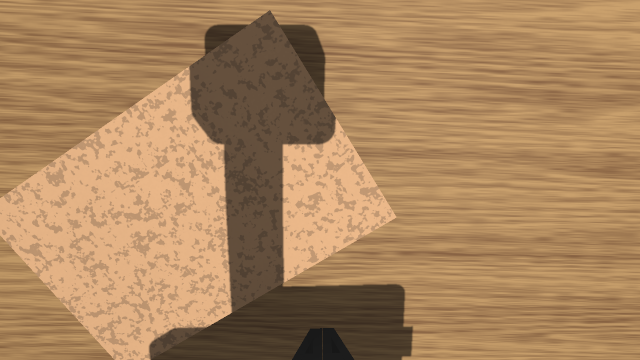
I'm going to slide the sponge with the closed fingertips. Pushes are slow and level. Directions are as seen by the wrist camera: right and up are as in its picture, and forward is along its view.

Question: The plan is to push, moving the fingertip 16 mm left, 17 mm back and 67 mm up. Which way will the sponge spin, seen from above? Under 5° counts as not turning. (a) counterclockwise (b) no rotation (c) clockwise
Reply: a

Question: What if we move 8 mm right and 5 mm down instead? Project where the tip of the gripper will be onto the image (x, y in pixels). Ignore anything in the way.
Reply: (341, 352)
